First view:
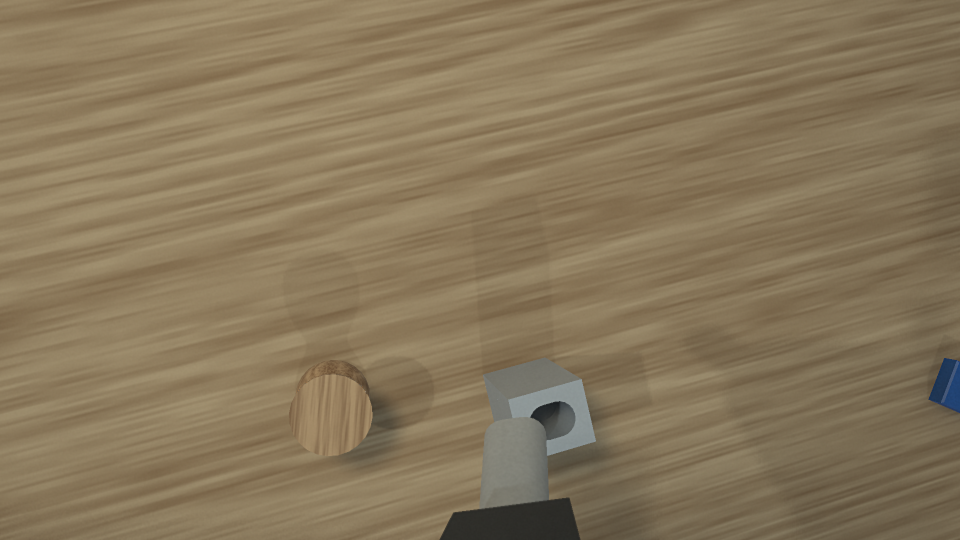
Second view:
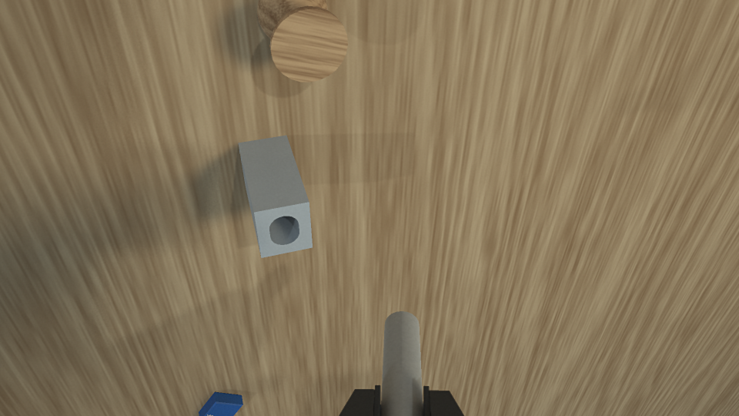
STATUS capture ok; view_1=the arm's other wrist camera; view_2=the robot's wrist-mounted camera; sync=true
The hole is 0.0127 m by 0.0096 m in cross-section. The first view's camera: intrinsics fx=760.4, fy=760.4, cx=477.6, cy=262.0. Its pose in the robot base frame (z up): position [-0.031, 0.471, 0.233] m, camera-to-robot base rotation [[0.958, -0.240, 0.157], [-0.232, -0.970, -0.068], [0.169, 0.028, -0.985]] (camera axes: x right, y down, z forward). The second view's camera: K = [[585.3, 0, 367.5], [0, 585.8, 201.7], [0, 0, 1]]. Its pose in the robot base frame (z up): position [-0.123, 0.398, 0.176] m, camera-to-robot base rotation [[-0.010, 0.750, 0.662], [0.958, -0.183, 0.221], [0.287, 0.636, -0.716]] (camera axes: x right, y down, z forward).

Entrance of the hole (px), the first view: [552, 420]
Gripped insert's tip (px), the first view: [515, 436]
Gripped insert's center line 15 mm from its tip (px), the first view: [514, 493]
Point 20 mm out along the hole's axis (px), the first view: [574, 440]
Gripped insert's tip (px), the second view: [401, 331]
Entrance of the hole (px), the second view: [284, 230]
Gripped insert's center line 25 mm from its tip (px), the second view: [401, 410]
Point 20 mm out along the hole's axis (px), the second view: [296, 275]
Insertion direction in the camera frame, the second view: [-0.29, -0.64, 0.72]
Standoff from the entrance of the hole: 62 mm
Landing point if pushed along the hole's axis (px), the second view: [336, 172]
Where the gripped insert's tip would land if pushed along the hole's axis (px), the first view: [463, 376]

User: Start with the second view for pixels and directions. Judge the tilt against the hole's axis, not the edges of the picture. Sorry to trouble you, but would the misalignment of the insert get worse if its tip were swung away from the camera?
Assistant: Yes

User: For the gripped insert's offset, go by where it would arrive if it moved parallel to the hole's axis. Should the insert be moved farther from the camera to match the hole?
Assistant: Yes

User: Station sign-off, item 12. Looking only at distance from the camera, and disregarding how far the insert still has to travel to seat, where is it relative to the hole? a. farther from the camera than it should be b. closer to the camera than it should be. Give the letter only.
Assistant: b

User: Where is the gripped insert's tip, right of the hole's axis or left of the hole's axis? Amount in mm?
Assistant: Right, 21 mm

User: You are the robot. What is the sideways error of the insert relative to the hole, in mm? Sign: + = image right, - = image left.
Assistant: +21 mm

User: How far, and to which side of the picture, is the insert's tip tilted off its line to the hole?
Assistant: 15.5° to the right

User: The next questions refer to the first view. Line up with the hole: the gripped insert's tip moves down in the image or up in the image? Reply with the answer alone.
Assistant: Down

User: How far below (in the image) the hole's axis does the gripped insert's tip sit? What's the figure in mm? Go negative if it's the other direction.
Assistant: -13
